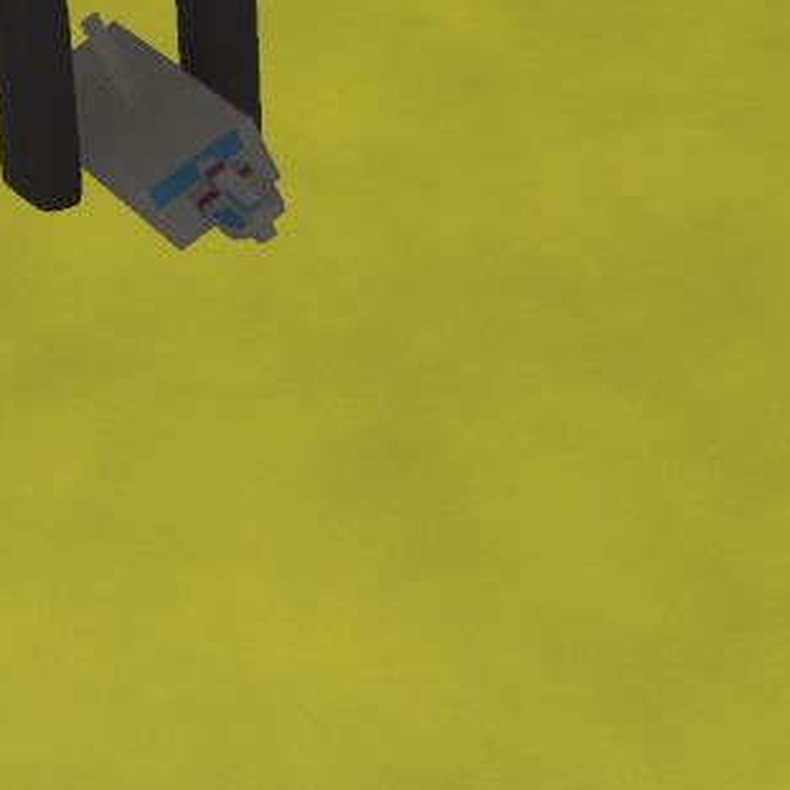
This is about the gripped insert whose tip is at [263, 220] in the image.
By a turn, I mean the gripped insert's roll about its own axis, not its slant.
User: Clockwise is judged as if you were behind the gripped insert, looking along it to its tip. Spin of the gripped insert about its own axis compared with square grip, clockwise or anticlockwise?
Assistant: clockwise
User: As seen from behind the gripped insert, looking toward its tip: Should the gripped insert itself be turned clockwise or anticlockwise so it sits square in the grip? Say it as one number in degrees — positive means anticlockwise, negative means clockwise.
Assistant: 23
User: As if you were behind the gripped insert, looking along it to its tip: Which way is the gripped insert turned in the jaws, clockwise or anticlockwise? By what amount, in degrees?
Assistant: 23 degrees clockwise
